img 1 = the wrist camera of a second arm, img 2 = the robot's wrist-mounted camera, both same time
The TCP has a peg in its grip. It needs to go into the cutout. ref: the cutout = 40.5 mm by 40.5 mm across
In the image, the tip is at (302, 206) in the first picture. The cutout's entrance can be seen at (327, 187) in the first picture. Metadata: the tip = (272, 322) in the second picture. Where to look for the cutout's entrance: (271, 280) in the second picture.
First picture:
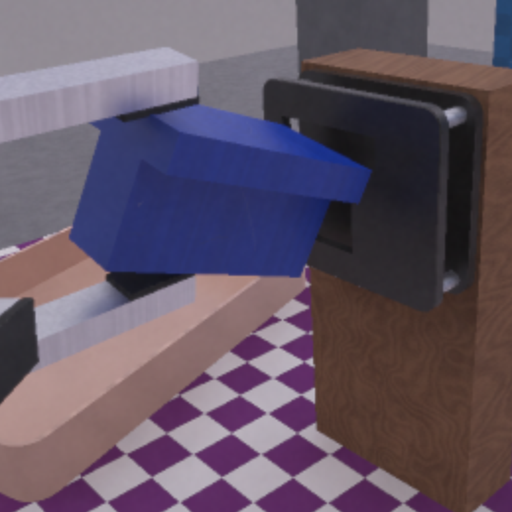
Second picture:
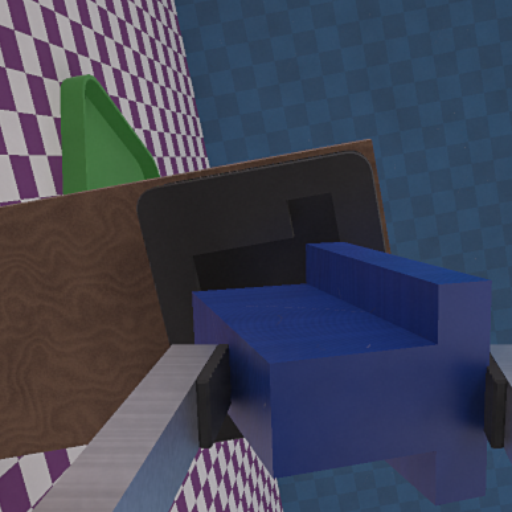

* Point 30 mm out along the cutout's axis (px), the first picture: (257, 214)
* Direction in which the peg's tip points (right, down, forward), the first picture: [0.66, 0.04, 0.75]
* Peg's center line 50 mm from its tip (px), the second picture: (345, 376)
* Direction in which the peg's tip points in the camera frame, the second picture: [-0.37, -0.17, 0.91]
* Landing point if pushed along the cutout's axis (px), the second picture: (279, 305)
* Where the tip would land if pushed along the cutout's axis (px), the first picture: (344, 190)

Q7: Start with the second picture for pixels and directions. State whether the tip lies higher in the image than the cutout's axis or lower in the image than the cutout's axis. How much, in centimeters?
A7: Lower, 0.71 cm

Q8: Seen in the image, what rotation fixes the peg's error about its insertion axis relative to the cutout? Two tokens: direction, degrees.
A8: anticlockwise 10

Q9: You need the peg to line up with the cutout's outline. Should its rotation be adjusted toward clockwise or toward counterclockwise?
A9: It should be adjusted toward counterclockwise.

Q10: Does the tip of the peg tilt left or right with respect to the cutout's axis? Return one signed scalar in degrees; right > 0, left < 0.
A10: -22

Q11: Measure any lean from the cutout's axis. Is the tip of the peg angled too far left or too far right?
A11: Too far left

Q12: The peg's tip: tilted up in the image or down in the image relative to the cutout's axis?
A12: Down

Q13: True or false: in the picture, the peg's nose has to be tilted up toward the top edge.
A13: True

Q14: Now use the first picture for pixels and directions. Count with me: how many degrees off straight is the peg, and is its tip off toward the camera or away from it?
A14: 12 degrees, away from the camera.
